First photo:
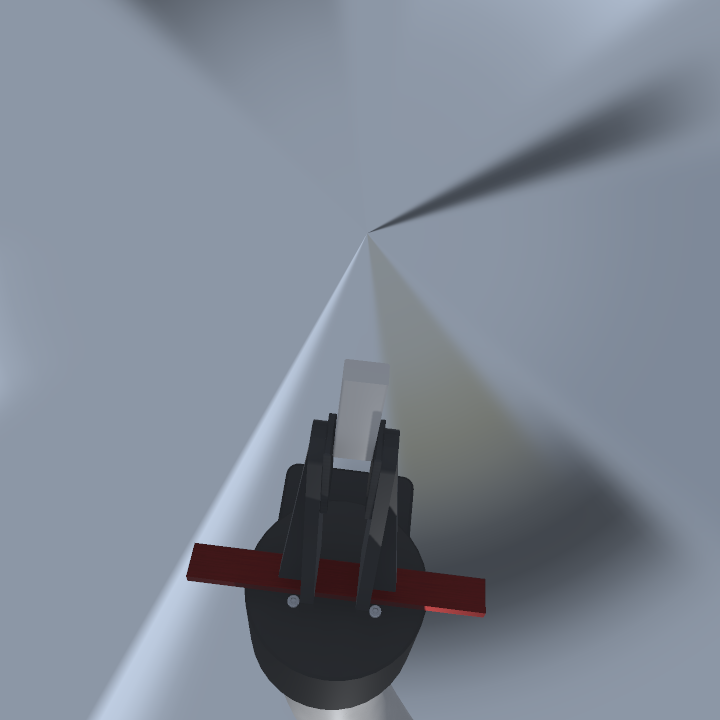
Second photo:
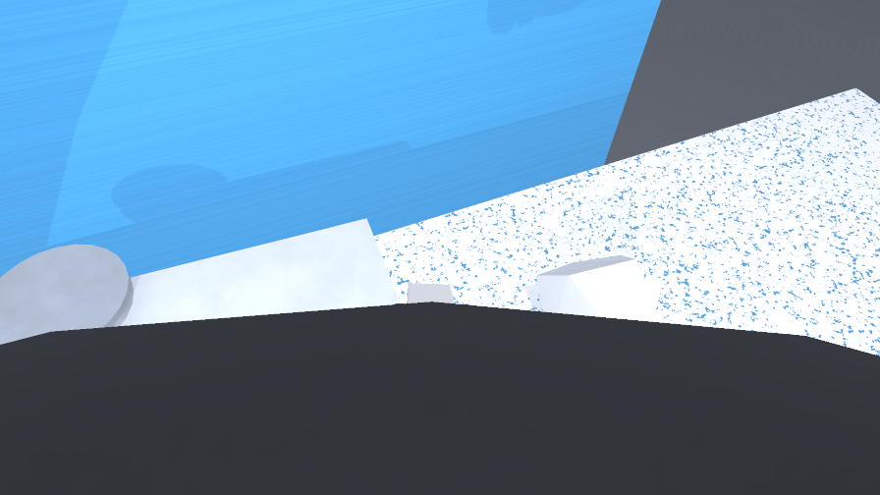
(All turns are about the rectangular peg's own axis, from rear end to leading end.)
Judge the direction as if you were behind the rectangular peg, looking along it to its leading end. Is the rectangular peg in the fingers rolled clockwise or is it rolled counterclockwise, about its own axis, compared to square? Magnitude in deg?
2° clockwise

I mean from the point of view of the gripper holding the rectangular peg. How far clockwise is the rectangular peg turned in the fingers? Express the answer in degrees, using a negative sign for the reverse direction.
2
